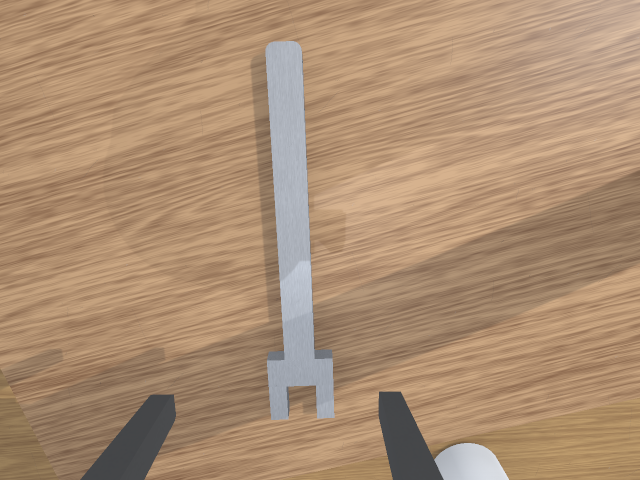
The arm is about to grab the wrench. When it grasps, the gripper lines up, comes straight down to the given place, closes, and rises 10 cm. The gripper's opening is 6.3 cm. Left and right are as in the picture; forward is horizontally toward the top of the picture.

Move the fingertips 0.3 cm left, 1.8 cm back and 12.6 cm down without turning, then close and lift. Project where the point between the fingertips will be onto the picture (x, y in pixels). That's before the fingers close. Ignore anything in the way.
[292, 300]

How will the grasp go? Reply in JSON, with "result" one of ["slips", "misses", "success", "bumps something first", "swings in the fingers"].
{"result": "misses"}
